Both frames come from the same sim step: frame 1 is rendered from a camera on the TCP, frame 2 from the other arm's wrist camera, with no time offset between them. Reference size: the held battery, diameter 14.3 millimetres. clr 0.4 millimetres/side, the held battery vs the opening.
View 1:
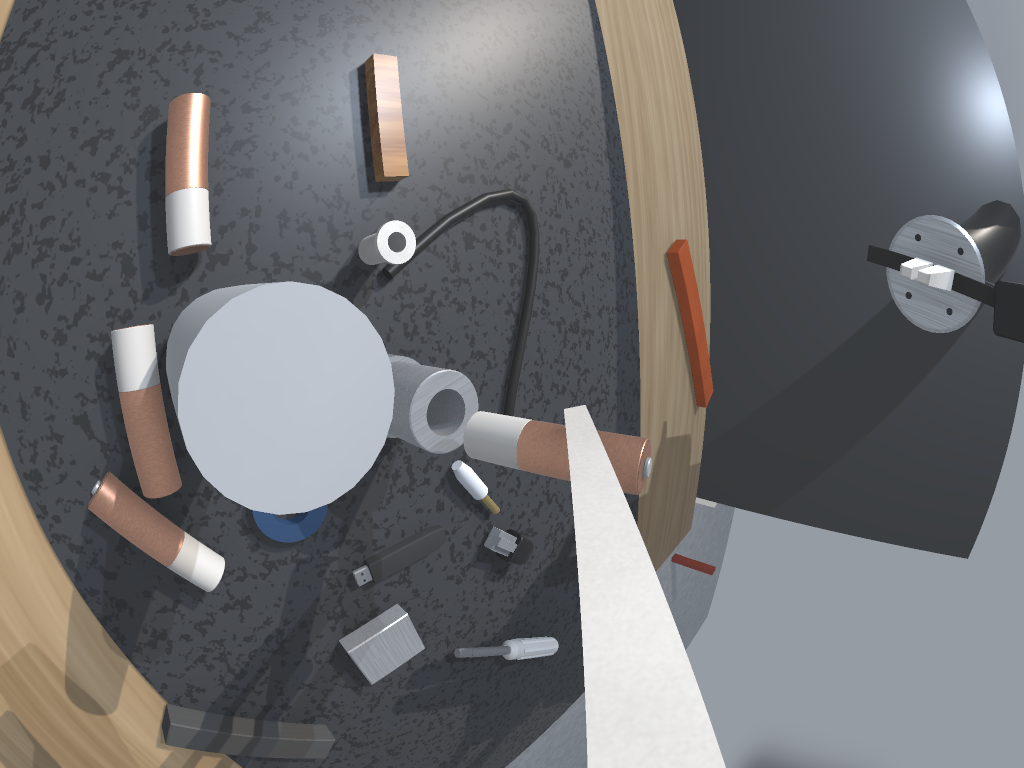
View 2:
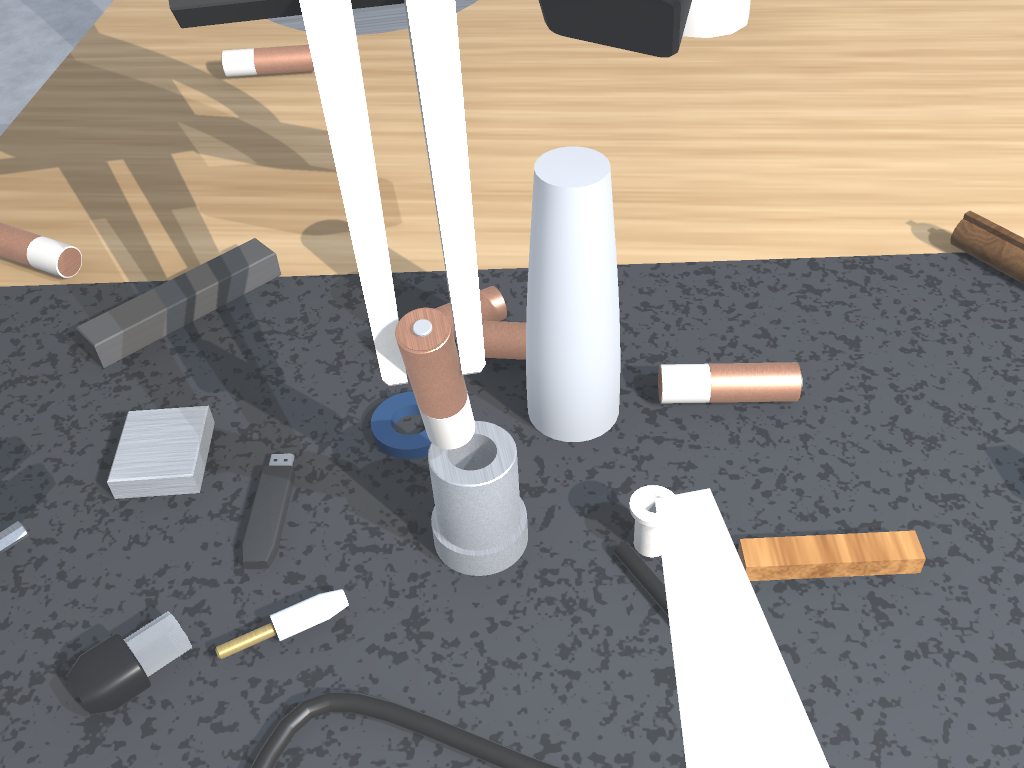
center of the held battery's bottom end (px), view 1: (477, 434)
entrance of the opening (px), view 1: (446, 412)
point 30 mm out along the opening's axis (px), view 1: (515, 433)
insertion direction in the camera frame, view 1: [-0.71, -0.13, 0.69]
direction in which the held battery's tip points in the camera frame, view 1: [-0.86, -0.11, 0.50]
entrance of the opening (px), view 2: (472, 451)
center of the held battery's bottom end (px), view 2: (451, 428)
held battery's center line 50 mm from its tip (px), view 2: (422, 329)
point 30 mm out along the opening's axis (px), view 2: (464, 379)
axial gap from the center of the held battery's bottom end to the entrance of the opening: 11.8 mm
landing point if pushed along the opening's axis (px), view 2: (454, 456)
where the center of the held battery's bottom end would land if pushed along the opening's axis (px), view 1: (453, 426)
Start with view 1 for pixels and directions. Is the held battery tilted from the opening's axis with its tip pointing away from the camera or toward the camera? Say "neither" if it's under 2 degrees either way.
toward
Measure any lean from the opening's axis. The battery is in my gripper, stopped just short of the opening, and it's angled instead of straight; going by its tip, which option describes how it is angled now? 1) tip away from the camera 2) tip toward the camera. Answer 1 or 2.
2
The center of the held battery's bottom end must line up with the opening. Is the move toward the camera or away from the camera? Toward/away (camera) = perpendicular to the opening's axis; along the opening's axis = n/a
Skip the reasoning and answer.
toward
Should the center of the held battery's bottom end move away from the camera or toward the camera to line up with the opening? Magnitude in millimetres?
toward, 4.2 mm
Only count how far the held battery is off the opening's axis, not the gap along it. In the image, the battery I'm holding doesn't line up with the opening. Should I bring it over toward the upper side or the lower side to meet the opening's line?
upper
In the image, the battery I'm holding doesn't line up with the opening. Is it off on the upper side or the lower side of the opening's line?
lower
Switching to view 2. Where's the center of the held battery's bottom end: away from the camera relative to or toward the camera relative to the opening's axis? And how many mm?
toward, 0.9 mm
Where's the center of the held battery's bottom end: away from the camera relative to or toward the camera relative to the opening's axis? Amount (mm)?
toward, 0.9 mm
